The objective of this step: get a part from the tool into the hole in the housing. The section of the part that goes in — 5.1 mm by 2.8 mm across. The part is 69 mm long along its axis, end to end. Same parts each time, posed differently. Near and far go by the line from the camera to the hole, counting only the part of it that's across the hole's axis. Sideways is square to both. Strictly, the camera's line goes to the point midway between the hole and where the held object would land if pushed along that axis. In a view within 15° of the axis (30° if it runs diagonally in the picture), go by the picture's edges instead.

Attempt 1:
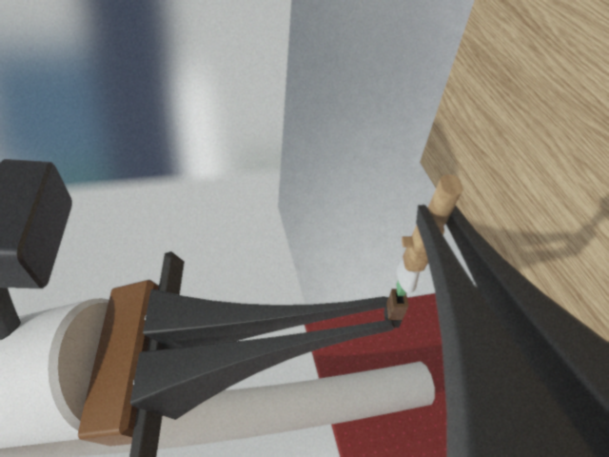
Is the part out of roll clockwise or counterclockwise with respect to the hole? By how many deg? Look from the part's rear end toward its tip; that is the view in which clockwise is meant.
Counterclockwise, 2°

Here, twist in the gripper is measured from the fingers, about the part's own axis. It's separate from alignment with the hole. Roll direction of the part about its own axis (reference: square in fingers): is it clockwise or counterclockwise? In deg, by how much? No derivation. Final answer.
Counterclockwise, 2°
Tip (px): [400, 290]
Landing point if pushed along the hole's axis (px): [398, 293]
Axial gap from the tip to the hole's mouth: 3 mm

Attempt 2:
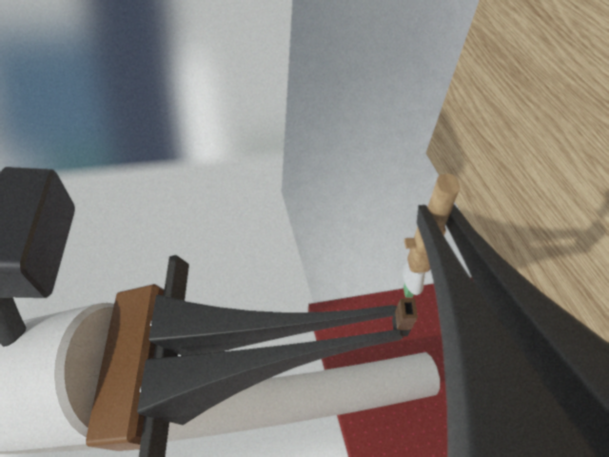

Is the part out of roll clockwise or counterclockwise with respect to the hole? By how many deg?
Counterclockwise, 3°

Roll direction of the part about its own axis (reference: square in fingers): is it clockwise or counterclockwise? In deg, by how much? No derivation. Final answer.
Counterclockwise, 3°
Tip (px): [407, 292]
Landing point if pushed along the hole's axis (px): [406, 294]
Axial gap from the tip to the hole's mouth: 3 mm

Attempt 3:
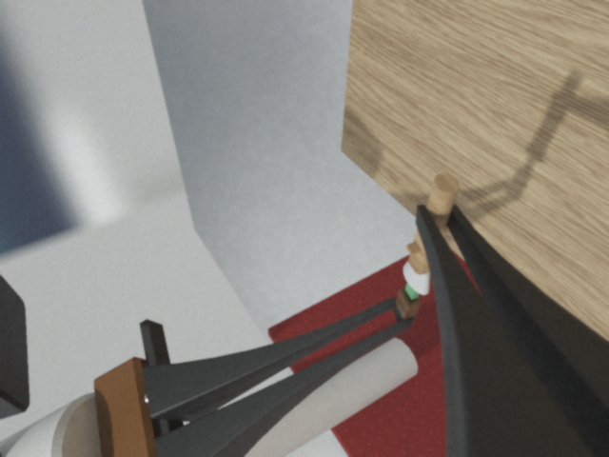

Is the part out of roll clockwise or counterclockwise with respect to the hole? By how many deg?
Counterclockwise, 3°

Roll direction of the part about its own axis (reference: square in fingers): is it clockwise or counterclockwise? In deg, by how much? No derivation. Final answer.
Counterclockwise, 22°
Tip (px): [411, 293]
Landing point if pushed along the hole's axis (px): [410, 295]
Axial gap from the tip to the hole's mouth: 1 mm

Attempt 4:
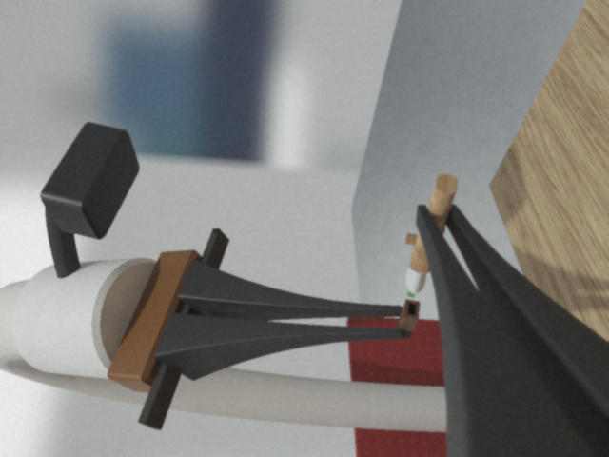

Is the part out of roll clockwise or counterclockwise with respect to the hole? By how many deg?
Clockwise, 2°

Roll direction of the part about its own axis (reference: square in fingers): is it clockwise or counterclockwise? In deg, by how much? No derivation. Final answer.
Clockwise, 15°
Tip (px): [411, 291]
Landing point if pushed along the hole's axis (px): [407, 303]
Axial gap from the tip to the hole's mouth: 11 mm

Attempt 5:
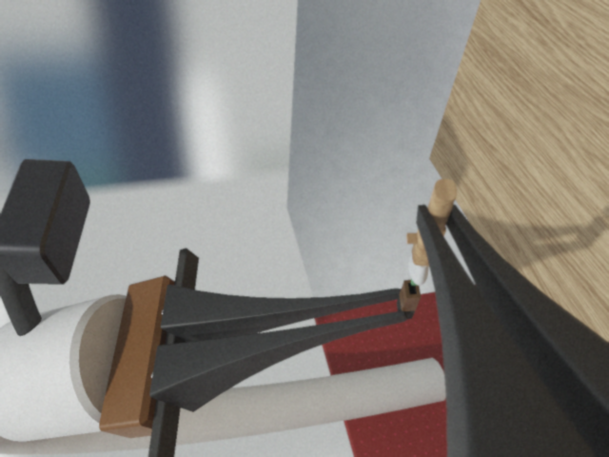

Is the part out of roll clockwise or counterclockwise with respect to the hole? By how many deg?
Clockwise, 3°

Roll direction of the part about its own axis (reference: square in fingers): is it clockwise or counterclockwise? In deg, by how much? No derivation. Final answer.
Clockwise, 3°
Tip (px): [414, 279]
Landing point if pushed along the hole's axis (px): [412, 284]
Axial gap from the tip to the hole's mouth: 4 mm

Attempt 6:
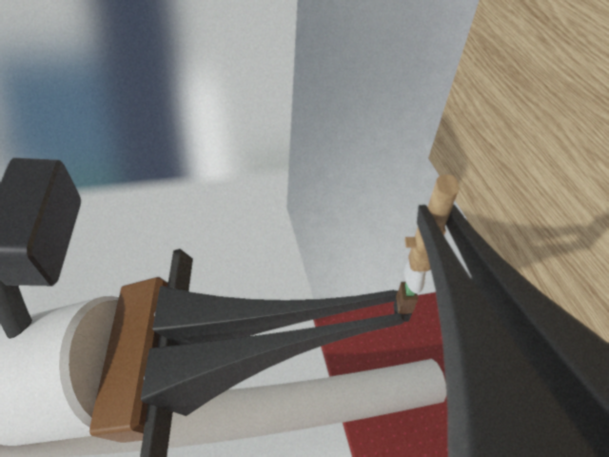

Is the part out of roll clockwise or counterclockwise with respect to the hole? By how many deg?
0°

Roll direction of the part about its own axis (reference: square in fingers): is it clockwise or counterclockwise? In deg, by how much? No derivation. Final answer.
0°
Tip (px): [409, 290]
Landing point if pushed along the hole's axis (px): [409, 290]
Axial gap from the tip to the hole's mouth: 0 mm

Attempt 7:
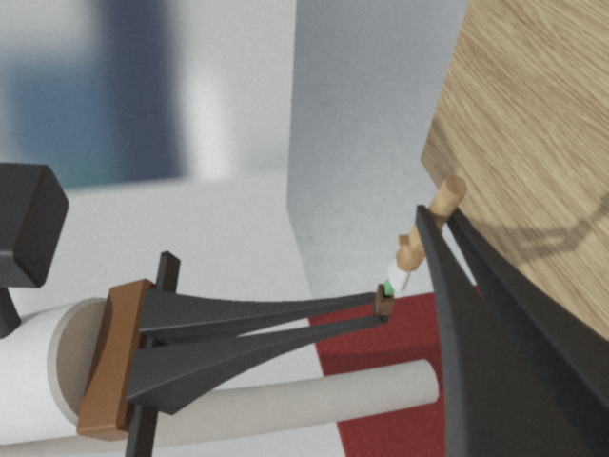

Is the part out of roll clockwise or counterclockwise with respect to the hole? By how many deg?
0°

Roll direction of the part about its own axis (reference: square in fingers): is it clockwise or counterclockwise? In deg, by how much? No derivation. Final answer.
0°
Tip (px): [388, 289]
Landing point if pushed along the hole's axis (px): [386, 295]
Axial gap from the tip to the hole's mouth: 5 mm

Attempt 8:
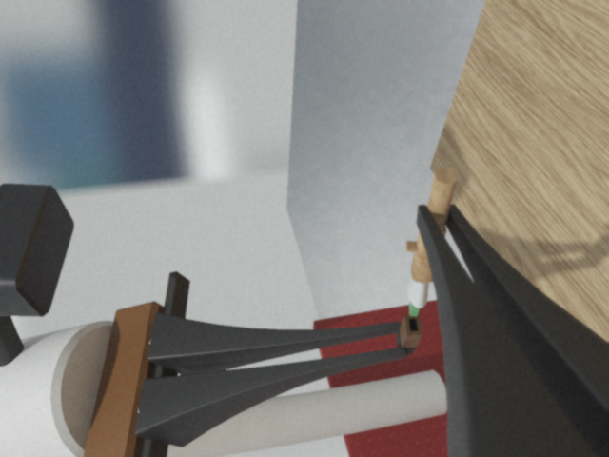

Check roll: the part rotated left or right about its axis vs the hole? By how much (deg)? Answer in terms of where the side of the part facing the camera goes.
Left, 6°

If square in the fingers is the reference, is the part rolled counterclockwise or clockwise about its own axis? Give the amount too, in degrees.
Clockwise, 6°
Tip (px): [413, 310]
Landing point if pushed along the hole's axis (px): [412, 313]
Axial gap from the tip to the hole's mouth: 2 mm
